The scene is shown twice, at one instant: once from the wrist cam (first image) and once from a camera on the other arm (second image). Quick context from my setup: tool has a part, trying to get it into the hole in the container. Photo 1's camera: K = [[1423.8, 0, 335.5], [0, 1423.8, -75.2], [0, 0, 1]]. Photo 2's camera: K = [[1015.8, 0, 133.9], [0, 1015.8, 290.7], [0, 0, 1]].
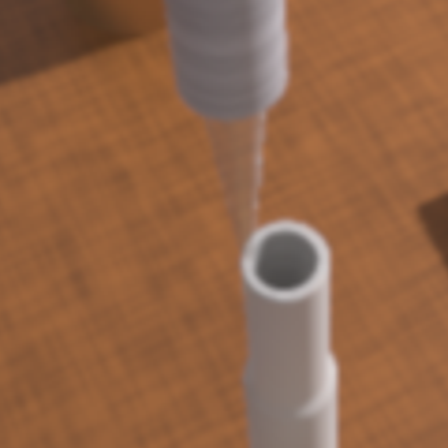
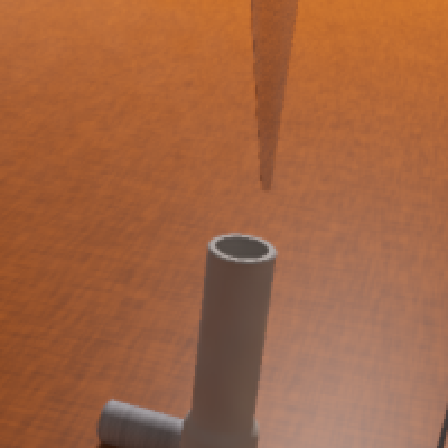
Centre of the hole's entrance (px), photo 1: (284, 260)
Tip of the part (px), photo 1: (246, 255)
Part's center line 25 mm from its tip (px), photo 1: (238, 158)
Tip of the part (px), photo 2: (265, 189)
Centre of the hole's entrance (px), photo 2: (242, 247)
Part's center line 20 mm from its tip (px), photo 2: (270, 91)
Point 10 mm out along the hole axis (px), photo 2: (247, 205)
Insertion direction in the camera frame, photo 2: [-0.06, 0.89, 0.45]
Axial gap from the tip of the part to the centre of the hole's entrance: 17.5 mm
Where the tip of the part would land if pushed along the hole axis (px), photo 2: (255, 267)
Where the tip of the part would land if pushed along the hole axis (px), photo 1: (250, 306)
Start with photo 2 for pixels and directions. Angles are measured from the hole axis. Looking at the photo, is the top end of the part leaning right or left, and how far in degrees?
Left, 4°
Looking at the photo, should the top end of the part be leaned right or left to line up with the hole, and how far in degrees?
Right, 4°
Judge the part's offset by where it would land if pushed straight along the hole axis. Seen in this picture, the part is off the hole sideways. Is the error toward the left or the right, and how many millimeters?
Toward the right, 3.4 mm
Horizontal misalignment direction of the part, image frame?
right
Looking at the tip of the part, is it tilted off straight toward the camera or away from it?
Toward
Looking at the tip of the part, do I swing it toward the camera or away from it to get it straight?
Away
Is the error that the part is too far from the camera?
No
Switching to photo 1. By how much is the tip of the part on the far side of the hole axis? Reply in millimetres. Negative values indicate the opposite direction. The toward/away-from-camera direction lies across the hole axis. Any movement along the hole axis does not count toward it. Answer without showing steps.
-8.0
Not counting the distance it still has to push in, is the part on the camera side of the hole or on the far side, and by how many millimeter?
On the camera side, 8.0 mm.
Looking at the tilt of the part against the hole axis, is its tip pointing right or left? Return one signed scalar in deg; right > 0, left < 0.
0
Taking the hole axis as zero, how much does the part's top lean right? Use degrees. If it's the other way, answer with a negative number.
0
